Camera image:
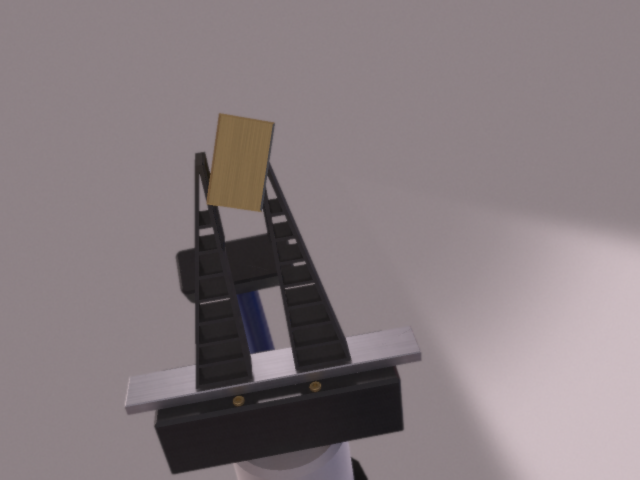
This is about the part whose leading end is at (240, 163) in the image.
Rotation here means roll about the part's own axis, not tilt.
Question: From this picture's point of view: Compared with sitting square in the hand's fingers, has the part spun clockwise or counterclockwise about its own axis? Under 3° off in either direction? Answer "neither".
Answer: clockwise
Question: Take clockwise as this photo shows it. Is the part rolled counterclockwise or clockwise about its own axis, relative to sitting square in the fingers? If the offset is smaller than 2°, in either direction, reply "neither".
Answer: clockwise
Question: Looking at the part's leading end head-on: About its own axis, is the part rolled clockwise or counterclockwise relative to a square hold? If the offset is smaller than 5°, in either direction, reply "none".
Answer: clockwise
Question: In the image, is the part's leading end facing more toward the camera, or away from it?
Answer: toward
